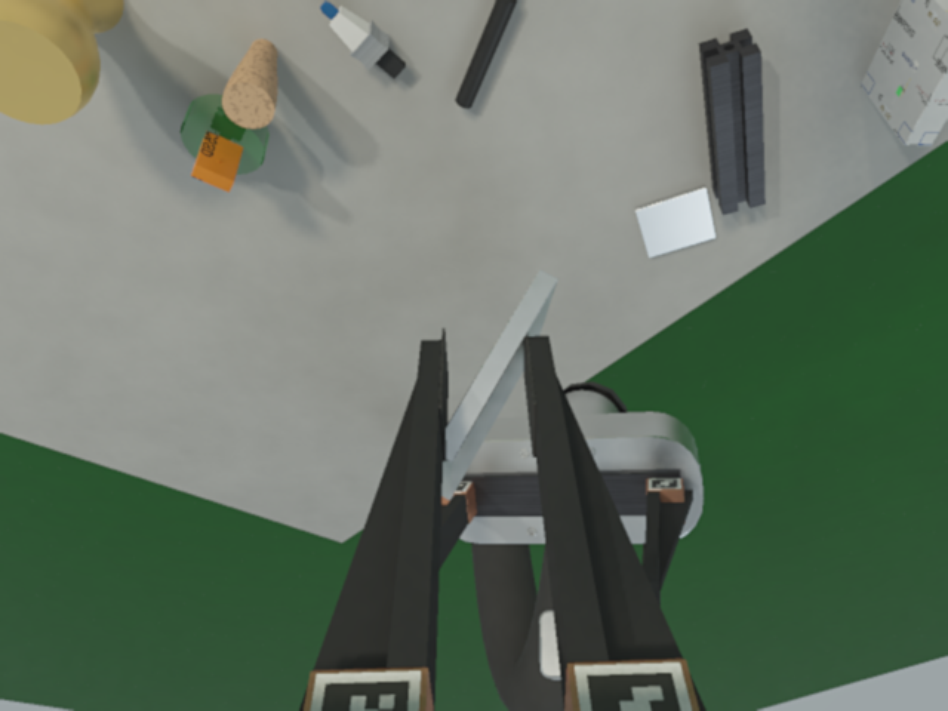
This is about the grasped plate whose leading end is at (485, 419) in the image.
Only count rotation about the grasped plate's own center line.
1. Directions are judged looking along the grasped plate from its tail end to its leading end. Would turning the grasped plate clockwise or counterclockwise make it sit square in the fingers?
counterclockwise
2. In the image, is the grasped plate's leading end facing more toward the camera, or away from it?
away
